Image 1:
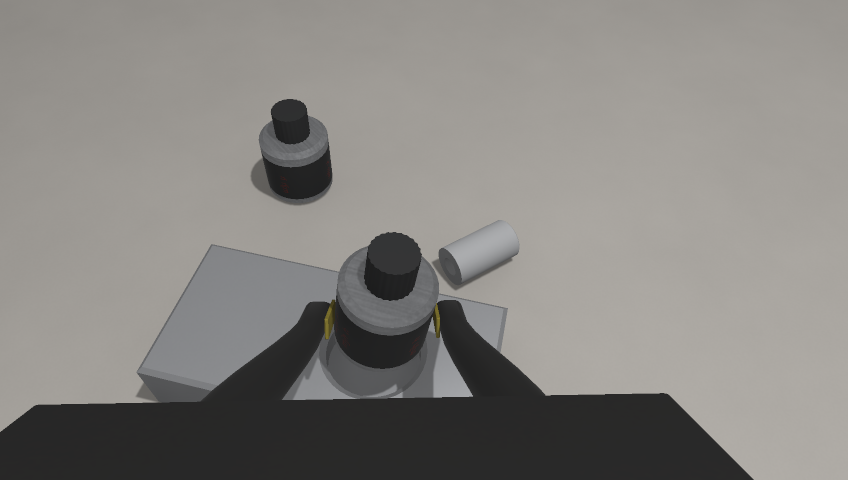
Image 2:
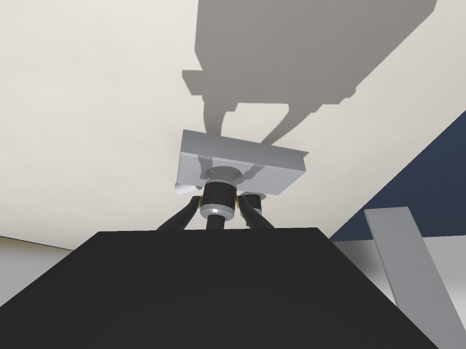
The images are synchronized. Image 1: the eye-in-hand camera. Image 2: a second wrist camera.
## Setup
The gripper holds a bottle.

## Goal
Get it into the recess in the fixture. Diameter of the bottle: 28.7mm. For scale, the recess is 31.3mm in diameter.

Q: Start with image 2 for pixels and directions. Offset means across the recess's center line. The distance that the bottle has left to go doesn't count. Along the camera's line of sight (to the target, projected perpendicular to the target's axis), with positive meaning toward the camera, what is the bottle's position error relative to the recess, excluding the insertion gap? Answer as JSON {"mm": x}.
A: {"mm": -1}

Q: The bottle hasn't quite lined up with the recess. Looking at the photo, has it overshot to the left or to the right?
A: It has overshot to the left.

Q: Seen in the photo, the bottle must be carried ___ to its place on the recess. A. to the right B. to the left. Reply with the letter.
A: A

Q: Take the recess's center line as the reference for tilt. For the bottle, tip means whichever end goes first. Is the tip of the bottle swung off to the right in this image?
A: Yes.
